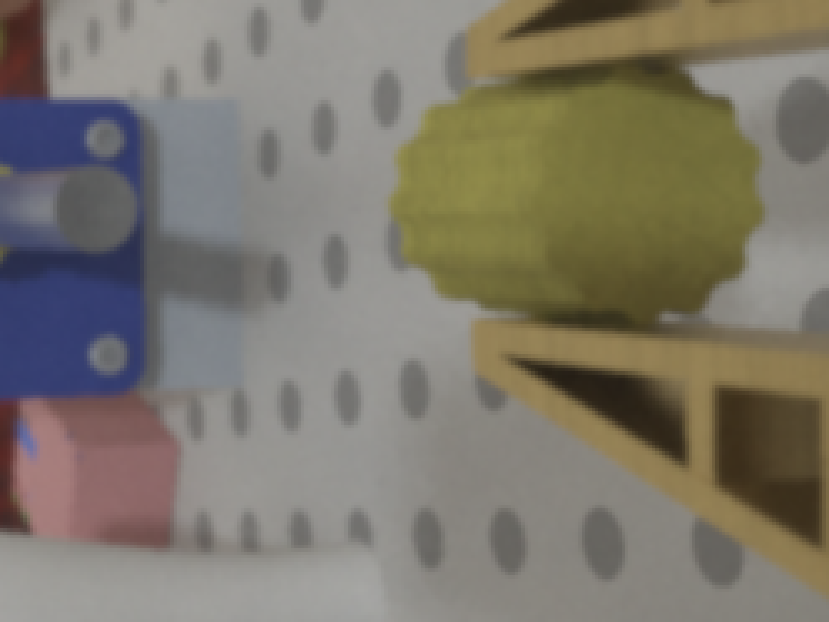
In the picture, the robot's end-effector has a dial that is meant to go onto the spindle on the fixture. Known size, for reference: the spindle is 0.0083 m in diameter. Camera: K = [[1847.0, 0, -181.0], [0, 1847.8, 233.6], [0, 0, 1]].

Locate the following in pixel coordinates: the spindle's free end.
(96, 208)

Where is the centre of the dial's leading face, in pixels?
(493, 197)

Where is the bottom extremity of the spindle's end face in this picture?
(96, 252)

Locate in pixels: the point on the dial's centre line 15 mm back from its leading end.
(642, 194)

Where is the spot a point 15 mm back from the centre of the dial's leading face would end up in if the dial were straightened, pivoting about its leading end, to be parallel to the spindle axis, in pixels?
(642, 194)

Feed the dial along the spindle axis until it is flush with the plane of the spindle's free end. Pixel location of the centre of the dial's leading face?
(135, 205)

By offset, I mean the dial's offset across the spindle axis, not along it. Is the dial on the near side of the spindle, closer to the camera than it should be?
No

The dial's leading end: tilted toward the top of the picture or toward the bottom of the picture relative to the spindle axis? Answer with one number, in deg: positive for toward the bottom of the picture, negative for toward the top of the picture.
0.0
